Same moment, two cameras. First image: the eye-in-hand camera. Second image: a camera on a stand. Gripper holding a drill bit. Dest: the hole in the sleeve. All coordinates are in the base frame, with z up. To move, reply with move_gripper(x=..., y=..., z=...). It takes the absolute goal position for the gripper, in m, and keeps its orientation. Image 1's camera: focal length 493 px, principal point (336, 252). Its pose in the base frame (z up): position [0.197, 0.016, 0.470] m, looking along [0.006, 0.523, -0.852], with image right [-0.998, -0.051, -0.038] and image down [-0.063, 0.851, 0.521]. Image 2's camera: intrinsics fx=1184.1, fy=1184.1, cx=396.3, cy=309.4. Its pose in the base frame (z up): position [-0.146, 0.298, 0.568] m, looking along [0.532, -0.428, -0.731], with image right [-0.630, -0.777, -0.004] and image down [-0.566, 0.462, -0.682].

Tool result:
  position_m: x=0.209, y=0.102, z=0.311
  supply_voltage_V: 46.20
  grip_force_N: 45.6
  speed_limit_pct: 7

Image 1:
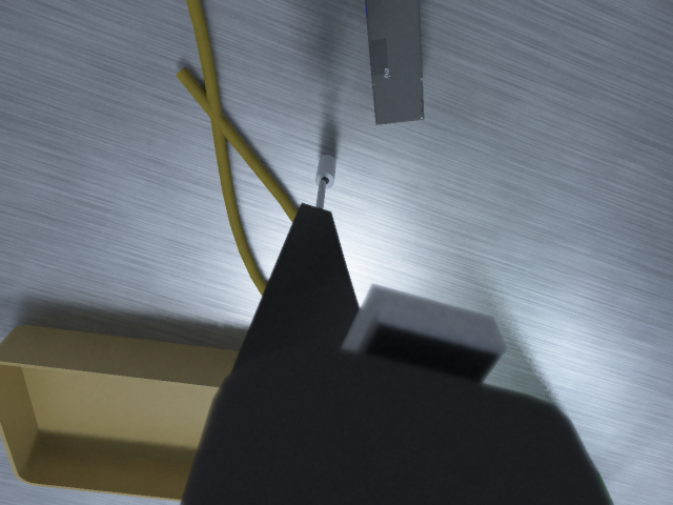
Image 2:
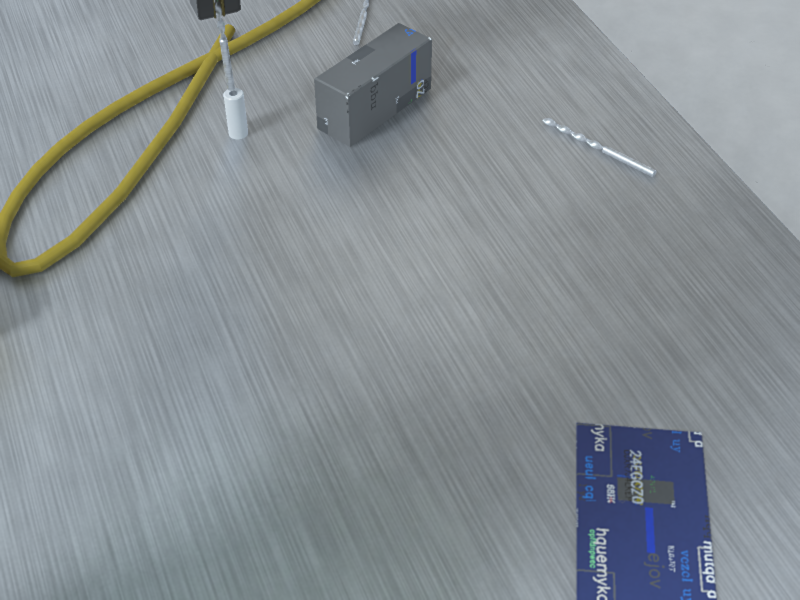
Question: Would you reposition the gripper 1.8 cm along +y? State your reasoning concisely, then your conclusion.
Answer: Now at x=0.209, y=0.102, z=0.311
Move by x=0.000, y=0.018, z=0.000
x: 0.209 + 0.000 = 0.209
y: 0.102 + 0.018 = 0.120
z: 0.311 + 0.000 = 0.311
Final answer: move_gripper(x=0.209, y=0.120, z=0.311)

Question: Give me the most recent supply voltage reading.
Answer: 46.20 V

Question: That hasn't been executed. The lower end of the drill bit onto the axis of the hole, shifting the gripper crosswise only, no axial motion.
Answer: move_gripper(x=0.208, y=0.102, z=0.311)
